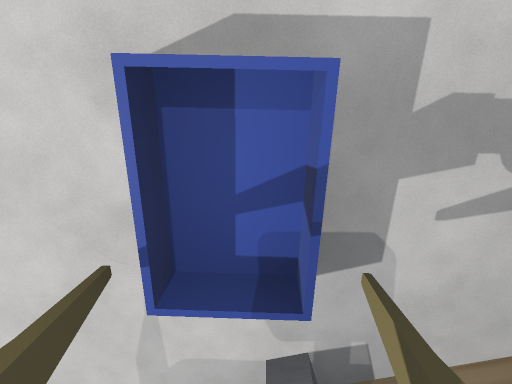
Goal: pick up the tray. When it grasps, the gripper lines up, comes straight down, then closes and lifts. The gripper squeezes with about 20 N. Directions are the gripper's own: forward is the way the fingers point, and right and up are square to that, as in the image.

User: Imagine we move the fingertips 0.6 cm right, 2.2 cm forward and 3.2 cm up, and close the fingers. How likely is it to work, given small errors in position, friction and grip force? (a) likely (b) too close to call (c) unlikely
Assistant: a
